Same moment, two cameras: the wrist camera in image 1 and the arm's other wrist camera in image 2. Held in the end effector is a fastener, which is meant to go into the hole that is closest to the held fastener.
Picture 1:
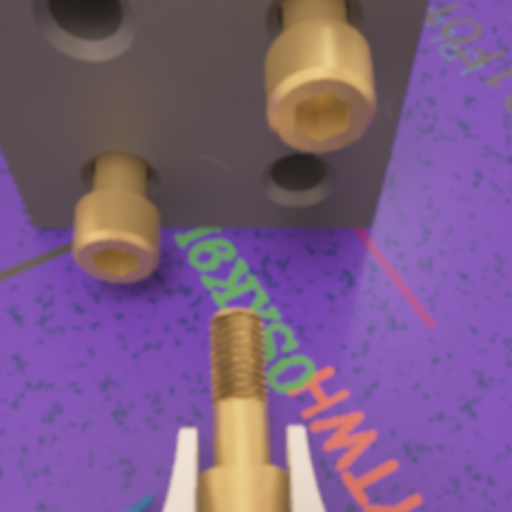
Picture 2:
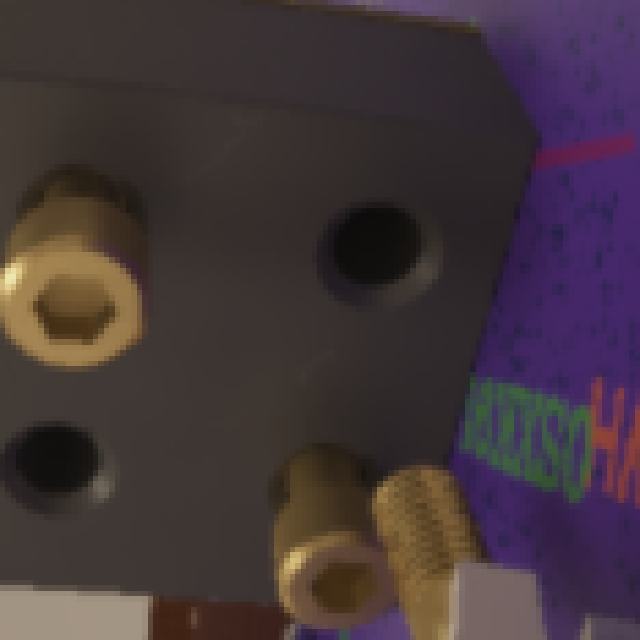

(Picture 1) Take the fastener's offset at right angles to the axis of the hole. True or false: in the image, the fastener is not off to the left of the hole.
False
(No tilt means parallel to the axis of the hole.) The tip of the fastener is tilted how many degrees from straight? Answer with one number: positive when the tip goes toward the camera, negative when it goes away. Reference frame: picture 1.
+3°
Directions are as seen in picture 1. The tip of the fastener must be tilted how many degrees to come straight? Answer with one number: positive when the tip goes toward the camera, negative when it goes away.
-3°
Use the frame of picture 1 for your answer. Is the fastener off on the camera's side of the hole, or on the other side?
the other side
